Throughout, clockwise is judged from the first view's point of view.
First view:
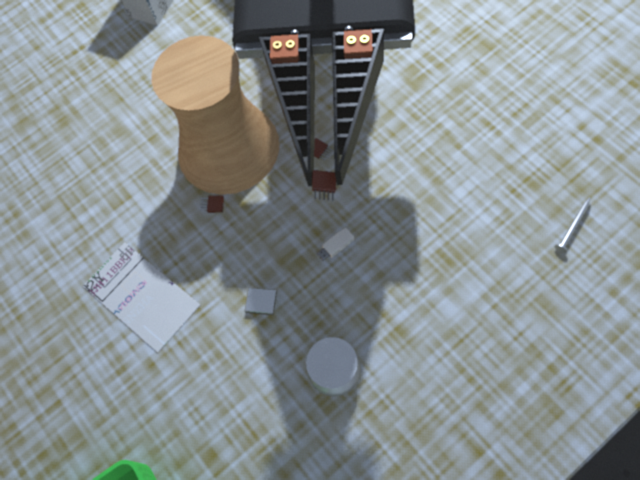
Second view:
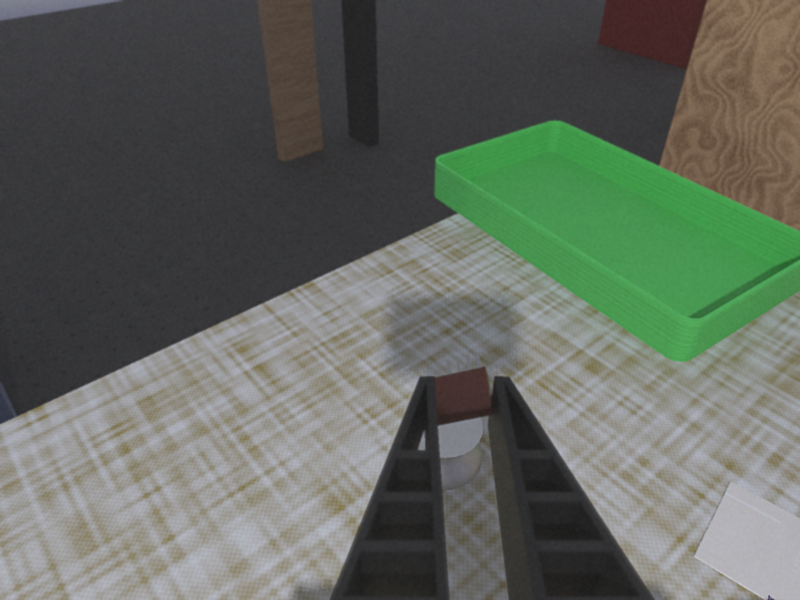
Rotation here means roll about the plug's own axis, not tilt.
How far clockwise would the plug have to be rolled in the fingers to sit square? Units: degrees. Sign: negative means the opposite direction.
-18
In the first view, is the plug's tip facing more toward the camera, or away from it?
Toward
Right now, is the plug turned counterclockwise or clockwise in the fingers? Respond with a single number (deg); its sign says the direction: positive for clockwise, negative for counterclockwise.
+18
